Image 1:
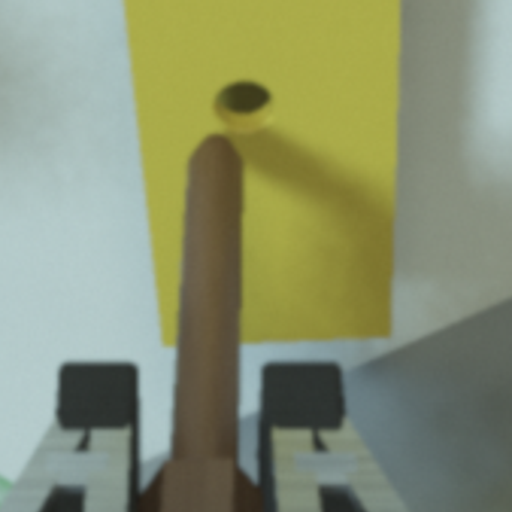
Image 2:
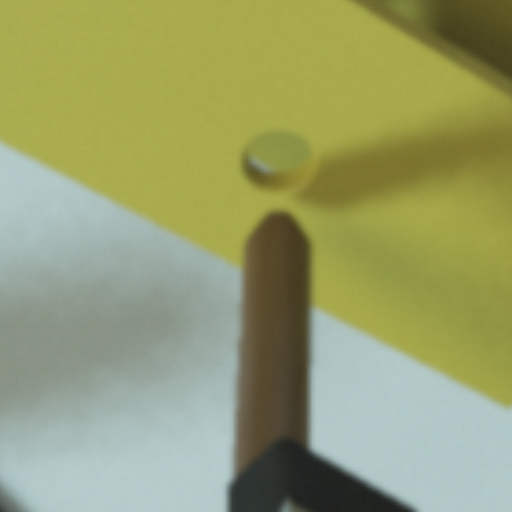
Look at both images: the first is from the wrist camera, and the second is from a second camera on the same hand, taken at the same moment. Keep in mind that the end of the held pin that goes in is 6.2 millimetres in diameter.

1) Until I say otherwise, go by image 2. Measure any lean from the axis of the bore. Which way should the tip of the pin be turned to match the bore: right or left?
Left
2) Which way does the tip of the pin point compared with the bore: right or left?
Right
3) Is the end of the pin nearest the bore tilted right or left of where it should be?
right
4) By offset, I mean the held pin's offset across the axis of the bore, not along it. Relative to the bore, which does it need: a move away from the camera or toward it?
toward
